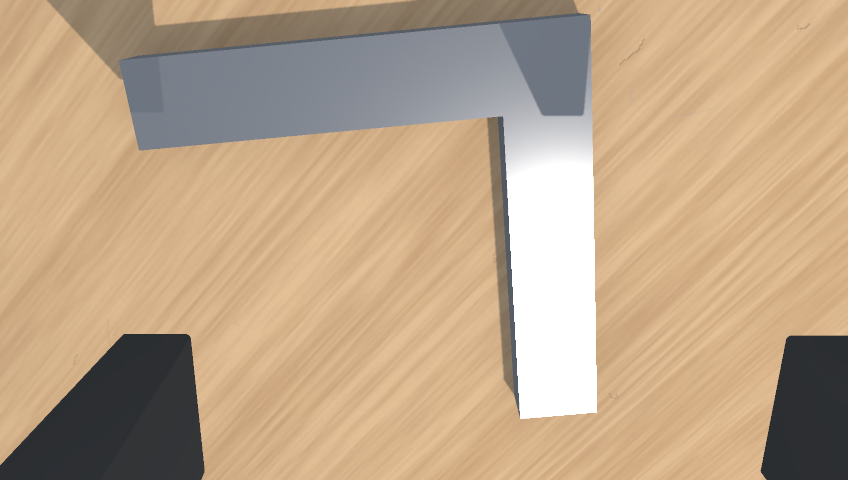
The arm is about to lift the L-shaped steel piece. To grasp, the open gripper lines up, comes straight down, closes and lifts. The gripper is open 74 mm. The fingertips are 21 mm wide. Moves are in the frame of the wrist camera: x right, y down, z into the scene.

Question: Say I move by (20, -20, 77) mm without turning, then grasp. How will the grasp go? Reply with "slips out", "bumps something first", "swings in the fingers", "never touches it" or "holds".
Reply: holds

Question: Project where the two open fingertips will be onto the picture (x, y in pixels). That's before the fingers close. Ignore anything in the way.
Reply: (387, 247) and (701, 248)
